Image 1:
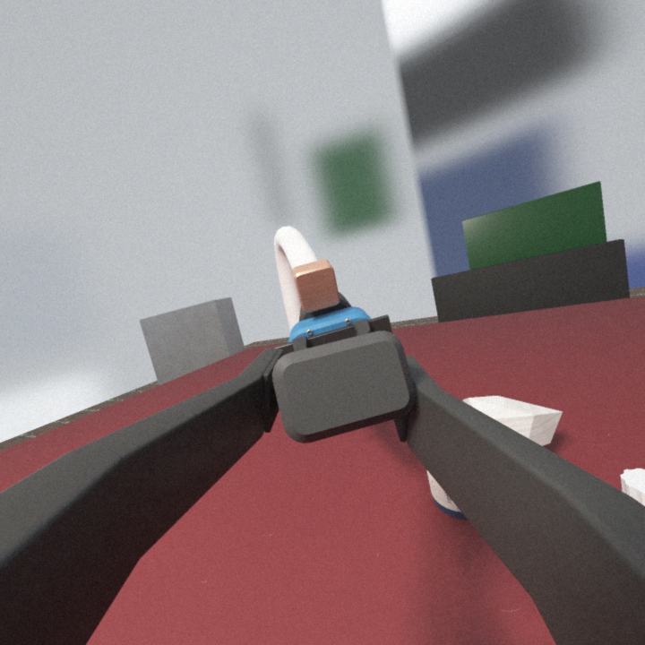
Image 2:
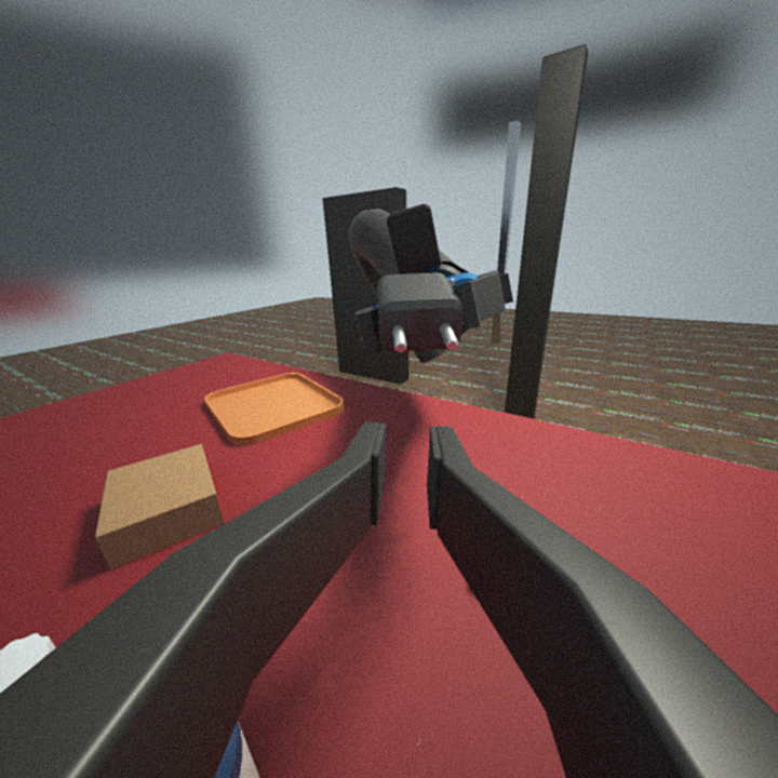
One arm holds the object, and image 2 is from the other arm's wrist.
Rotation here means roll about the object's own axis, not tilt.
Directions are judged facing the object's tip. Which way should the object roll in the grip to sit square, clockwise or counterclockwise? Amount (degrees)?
counterclockwise, 17°
